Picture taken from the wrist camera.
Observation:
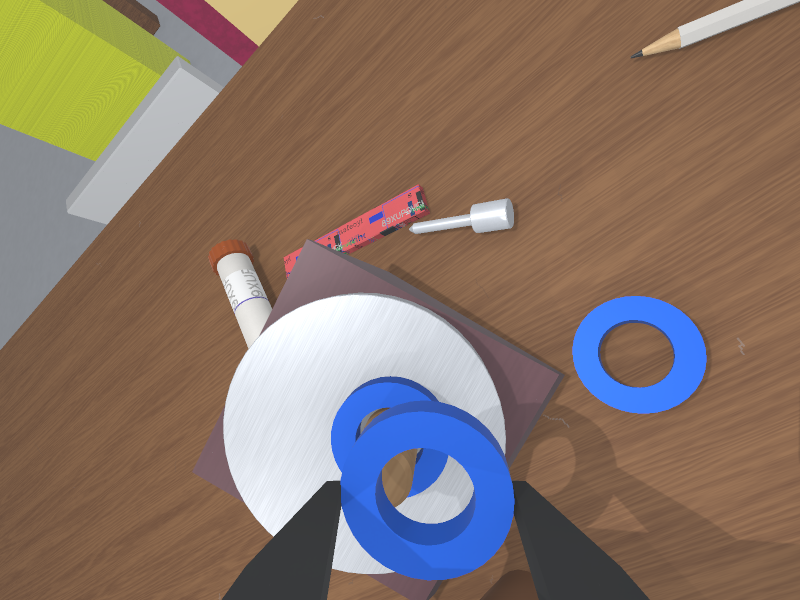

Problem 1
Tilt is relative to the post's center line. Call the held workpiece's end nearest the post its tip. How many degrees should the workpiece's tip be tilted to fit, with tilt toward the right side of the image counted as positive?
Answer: -2°

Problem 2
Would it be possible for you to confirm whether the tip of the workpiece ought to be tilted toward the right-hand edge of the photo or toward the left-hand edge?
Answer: It ought to be tilted toward the left-hand edge.

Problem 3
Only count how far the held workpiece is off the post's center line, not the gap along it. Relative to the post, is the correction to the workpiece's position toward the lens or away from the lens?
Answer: Away from the lens

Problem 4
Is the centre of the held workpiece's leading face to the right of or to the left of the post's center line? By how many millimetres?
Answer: right, 16.8 mm

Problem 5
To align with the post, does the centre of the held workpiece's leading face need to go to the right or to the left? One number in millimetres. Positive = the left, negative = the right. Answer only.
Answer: 16.8

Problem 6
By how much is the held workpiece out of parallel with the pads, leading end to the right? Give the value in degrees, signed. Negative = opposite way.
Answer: 8
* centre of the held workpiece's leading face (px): (427, 479)
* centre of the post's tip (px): (377, 480)
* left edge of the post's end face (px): (348, 473)
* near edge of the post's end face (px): (382, 452)
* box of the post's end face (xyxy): [348, 451, 406, 508]
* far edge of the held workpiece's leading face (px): (411, 552)
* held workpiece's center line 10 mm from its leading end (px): (424, 495)
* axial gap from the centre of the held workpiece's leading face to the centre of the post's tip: 10.5 mm
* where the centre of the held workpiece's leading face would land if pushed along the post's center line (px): (428, 464)
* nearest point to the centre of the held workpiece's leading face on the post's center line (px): (372, 495)
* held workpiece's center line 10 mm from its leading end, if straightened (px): (426, 495)
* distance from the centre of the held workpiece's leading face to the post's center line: 19.7 mm
